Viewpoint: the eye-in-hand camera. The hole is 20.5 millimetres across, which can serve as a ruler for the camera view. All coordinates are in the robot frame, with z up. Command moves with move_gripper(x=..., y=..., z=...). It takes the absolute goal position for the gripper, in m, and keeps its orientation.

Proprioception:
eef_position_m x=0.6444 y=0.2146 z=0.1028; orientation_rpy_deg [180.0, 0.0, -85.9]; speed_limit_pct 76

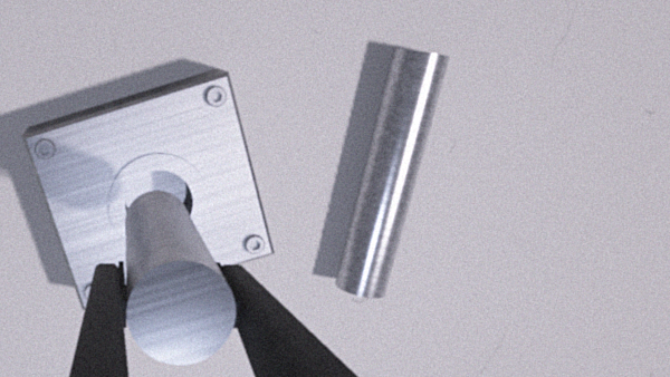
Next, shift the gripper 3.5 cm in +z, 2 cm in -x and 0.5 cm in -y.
move_gripper(x=0.6244, y=0.2096, z=0.1378)
